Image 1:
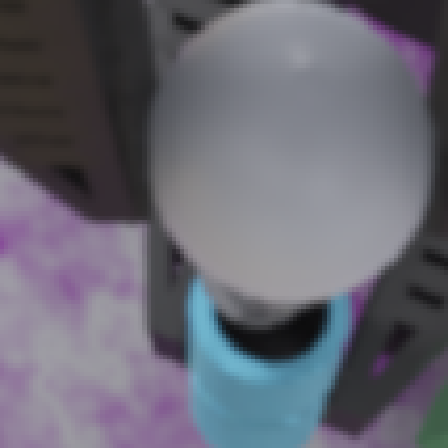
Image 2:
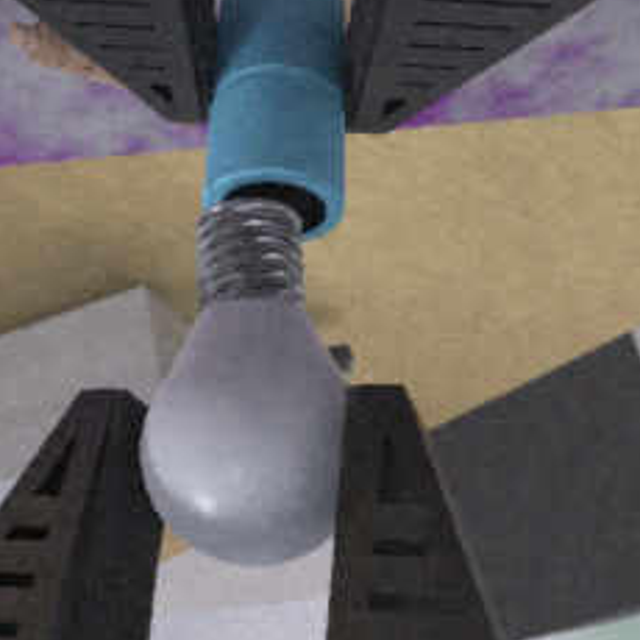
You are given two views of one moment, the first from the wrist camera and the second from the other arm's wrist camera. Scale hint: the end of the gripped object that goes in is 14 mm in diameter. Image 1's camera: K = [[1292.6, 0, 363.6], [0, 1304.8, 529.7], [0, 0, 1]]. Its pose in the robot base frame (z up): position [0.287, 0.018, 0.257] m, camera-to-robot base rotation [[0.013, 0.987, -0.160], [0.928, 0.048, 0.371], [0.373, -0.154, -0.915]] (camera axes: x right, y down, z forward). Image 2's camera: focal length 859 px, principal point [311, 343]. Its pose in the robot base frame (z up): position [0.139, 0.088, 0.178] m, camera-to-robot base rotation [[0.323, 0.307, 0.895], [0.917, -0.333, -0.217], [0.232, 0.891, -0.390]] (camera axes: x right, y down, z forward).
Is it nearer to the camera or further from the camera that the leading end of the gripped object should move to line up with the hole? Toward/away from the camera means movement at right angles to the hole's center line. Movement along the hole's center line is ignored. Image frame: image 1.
Nearer

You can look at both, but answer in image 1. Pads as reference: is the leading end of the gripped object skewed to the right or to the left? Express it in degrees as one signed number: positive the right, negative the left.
-7

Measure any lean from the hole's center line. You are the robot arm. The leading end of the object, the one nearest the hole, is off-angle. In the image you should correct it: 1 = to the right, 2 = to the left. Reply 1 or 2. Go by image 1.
1

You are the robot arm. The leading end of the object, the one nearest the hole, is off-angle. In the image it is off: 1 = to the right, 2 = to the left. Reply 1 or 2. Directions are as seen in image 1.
2

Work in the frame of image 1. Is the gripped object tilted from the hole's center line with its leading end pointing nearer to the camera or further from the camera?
Further

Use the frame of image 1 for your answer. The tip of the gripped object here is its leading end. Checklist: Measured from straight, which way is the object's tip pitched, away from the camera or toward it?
The tip is pitched 3° away from the camera.
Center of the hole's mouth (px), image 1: [271, 307]
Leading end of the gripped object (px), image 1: [255, 270]
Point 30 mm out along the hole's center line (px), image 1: [291, 185]
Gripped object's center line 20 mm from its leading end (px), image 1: [277, 201]
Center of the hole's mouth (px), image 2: [273, 211]
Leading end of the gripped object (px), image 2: [248, 221]
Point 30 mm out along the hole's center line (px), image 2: [263, 423]
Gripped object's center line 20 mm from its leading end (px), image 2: [253, 365]
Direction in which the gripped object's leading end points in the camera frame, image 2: [-0.06, -0.94, 0.34]
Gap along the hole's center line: 3 mm
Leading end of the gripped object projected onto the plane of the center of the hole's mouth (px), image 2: [250, 201]
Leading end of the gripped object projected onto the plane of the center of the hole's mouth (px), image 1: [253, 281]

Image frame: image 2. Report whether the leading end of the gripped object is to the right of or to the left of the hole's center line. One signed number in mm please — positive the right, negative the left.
-3

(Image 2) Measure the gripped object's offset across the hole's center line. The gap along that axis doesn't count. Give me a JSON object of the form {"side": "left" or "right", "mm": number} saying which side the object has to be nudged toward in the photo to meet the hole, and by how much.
{"side": "right", "mm": 3}
